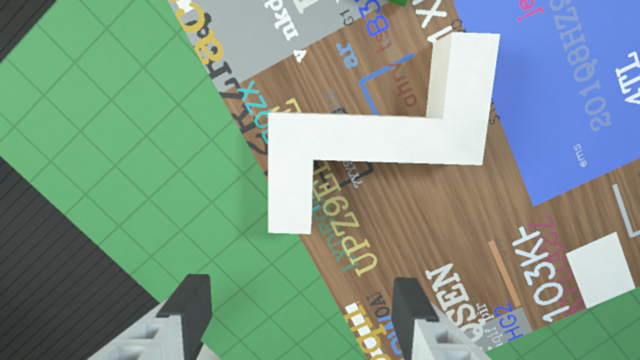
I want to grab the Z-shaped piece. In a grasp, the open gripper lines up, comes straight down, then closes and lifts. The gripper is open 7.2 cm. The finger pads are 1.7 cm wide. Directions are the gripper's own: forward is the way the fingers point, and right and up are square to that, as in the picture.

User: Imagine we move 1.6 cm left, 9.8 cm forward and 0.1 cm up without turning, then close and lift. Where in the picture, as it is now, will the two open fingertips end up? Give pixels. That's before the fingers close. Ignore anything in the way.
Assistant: (232, 215) and (338, 217)

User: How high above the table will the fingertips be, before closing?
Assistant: 0.9 cm

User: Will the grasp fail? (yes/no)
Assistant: no
